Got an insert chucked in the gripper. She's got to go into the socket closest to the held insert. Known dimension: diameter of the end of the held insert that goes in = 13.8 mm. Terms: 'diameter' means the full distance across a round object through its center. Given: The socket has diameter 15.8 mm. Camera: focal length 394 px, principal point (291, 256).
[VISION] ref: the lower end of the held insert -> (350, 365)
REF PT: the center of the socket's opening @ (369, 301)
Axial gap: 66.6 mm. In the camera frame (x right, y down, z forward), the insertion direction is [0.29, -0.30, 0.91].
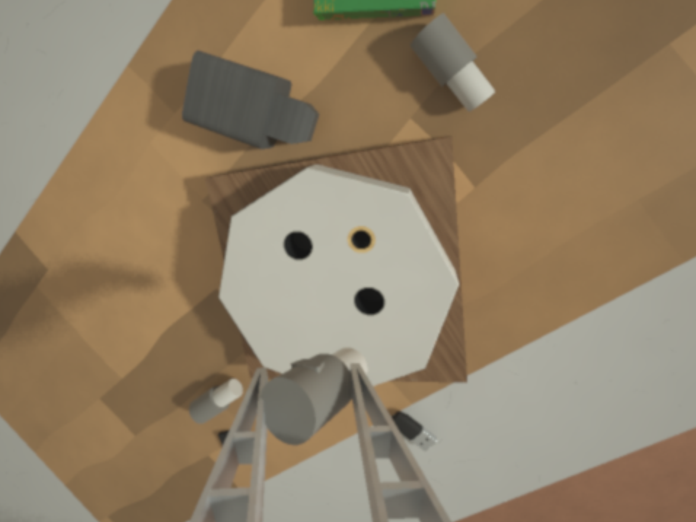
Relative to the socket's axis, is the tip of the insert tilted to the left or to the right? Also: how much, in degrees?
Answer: right, 18°
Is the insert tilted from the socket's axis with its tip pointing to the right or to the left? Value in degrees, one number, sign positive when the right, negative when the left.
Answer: 18
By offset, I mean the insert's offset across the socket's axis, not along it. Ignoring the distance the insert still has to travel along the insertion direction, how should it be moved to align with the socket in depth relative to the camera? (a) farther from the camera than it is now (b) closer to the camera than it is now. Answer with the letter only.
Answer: a
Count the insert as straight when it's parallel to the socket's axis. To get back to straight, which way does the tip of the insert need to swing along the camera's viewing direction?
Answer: Toward the camera
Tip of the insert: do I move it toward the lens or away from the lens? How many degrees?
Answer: Toward the lens, 9°
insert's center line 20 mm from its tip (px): (325, 383)
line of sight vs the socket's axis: 24°
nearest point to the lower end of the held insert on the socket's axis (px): (350, 372)
